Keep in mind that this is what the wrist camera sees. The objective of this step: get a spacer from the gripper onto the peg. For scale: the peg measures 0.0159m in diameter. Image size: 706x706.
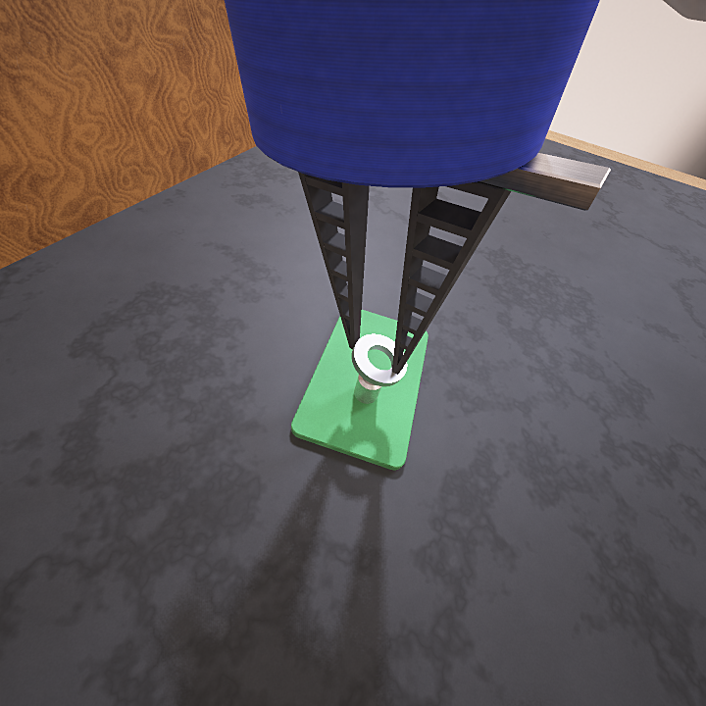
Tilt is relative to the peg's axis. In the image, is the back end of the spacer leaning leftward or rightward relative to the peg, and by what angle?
Rightward, 11°
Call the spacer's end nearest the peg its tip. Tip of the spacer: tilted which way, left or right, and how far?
11° to the left
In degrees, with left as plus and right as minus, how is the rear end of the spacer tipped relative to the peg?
-11°
